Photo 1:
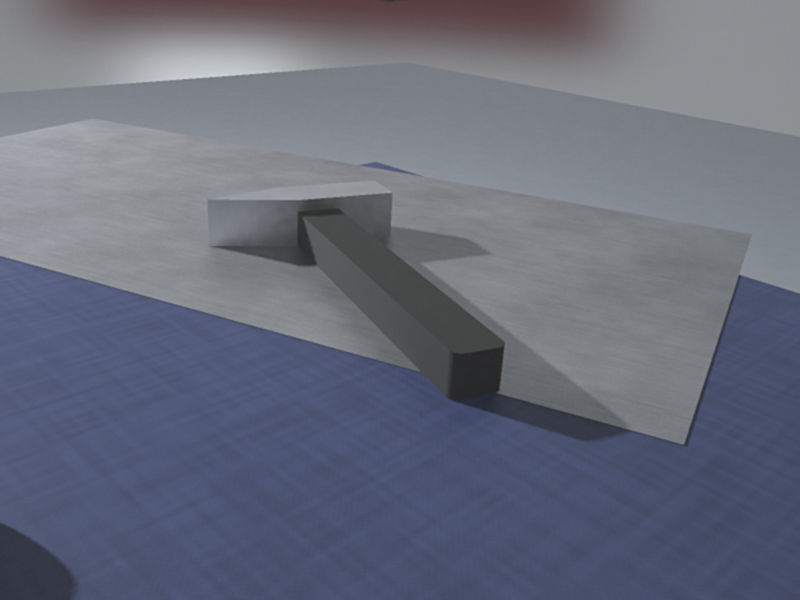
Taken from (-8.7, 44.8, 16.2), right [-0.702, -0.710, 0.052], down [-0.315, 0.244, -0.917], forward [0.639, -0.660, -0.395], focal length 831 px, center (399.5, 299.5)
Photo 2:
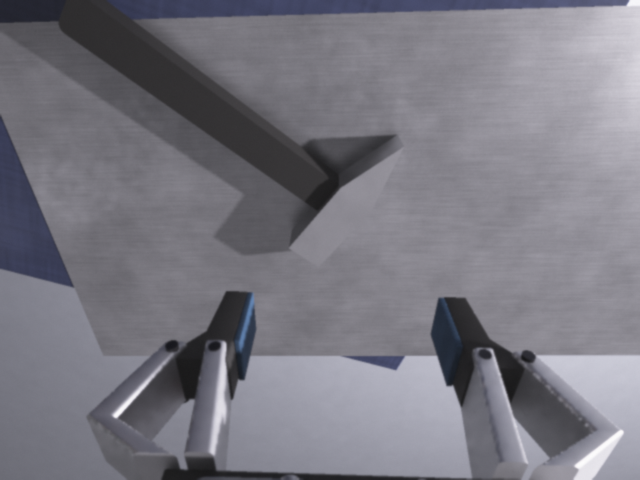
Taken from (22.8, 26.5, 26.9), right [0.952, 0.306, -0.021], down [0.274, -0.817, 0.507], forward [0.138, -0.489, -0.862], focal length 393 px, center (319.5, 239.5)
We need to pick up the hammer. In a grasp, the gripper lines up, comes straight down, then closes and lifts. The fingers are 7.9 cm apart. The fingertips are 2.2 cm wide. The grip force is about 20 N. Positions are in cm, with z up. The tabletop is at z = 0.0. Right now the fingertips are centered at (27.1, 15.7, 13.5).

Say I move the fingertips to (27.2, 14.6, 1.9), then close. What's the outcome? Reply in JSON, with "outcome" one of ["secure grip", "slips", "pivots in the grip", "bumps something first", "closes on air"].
{"outcome": "secure grip"}

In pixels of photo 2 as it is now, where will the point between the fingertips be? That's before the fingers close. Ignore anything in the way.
(335, 215)
